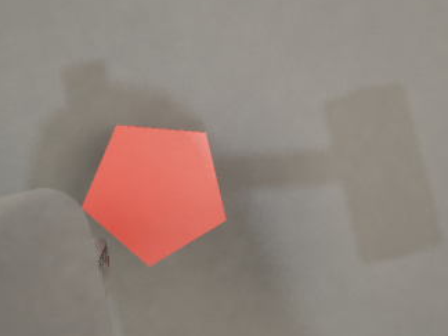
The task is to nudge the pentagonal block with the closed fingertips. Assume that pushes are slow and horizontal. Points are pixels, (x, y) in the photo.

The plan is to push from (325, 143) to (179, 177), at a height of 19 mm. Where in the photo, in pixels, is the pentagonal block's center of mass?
(157, 182)

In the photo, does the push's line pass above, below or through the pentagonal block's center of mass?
Through it

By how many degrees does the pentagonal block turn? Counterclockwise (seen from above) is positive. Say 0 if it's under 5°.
0
